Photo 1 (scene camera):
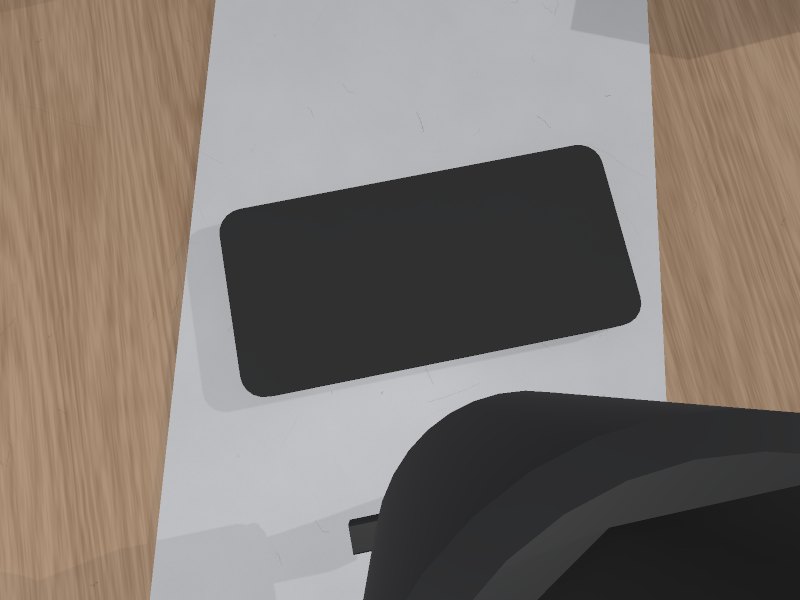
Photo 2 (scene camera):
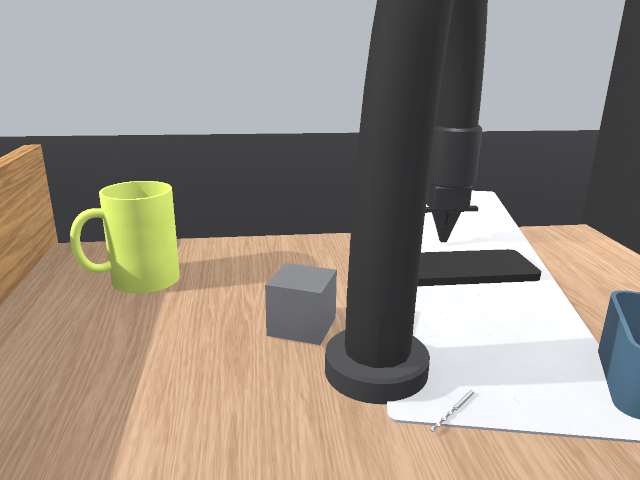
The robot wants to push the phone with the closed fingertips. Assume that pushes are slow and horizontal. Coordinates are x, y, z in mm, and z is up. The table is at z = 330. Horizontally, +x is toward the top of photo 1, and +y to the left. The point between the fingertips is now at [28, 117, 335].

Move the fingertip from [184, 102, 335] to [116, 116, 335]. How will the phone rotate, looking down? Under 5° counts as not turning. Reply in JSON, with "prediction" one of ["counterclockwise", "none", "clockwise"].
{"prediction": "clockwise"}
